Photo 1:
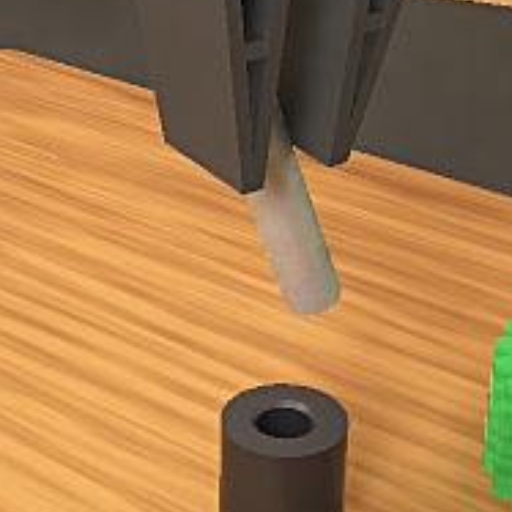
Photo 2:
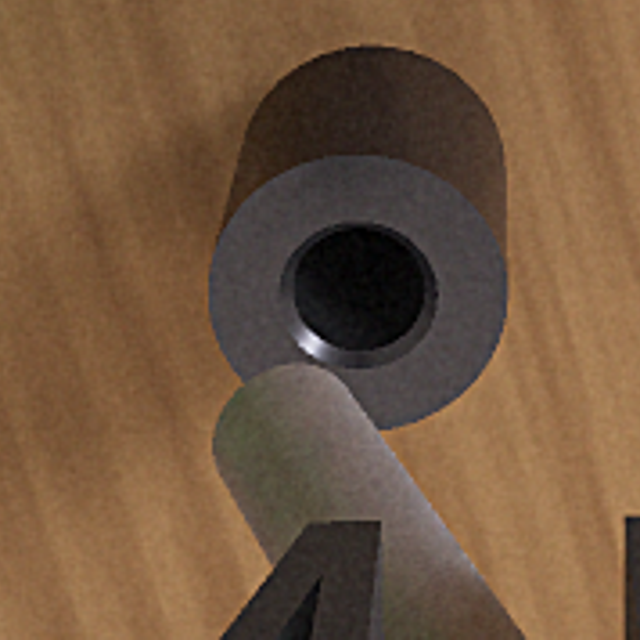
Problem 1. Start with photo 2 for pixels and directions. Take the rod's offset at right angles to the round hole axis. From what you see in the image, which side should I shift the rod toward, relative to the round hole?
The right
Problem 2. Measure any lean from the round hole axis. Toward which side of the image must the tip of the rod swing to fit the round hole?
Right
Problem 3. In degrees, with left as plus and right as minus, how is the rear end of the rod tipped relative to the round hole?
-22°
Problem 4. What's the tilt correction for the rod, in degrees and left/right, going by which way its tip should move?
22° right
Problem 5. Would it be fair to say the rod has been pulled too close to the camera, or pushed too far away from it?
pulled
